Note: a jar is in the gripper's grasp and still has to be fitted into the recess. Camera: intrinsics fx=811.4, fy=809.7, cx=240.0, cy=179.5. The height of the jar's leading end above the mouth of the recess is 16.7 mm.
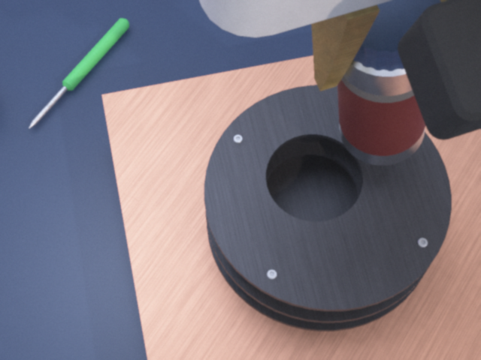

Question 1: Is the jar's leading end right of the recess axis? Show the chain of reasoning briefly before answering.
Lower end at (381,129), recess at (314,176)
Gap along the axis ≈ 16.7 mm
Pushed straight in, it lands at (375,147)
Its miss has a component of 51.9 px right
Scale that way ≈ 2.24 px/mm
Offset = 51.9 / 2.24 = 23.2 mm
So: Yes
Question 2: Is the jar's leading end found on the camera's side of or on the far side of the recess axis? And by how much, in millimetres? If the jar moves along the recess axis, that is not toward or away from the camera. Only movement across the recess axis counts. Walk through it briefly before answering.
Lower end at (381,129), recess at (314,176)
Gap along the axis ≈ 16.7 mm
Pushed straight in, it lands at (375,147)
Its miss has a component of 44.1 px away from the camera
Scale that way ≈ 1.97 px/mm
Offset = 44.1 / 1.97 = 22.4 mm
So: 22.4 mm to the far side
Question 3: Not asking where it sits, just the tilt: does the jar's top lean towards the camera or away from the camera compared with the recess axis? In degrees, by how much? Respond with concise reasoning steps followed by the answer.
If it were straight, the jar would be seen about 31° from end-on
It's seen about 27° from end-on
Its top leans 31 - 27 = 4° towards the camera, so its lower end points away from the camera
So: 4° towards
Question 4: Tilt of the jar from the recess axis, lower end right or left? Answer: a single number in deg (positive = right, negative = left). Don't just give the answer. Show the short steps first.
Lower end at (381,129)
50 mm back along its center line: (385,70)
If it were straight, that would be at (402,65)
The difference has a component of 15.8 px left
At about 2.66 px/mm, that's 15.8 / 2.66 = 5.9 mm
Its top leans asin(5.9 / 50) = 7° that way, so its lower end points right
So: +7
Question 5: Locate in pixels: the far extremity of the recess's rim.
(325,135)
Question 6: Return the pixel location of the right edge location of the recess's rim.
(361,189)
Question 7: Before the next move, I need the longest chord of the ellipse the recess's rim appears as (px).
97
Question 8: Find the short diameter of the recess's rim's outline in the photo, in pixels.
87
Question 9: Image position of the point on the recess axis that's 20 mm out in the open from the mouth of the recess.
(318,156)
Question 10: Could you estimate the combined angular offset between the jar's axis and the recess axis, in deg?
8
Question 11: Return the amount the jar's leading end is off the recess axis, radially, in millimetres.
32.3
